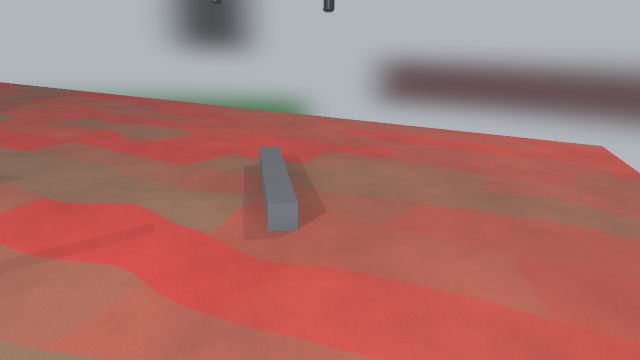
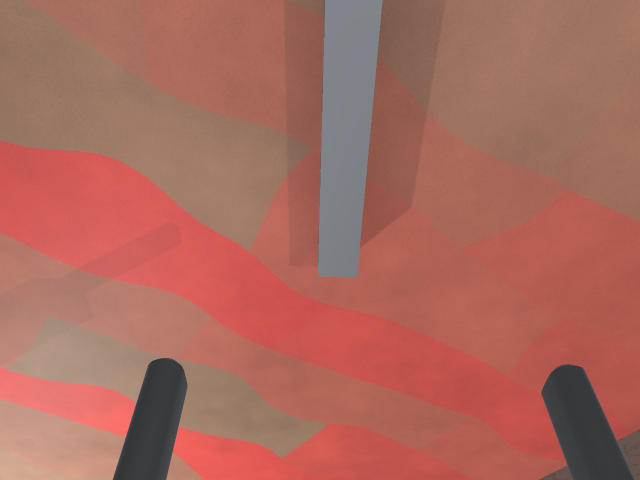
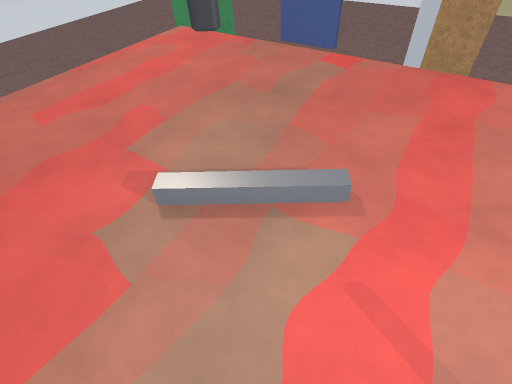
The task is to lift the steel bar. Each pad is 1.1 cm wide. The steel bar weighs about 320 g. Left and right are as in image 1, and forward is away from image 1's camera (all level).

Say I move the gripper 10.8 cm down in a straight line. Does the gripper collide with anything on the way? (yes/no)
no
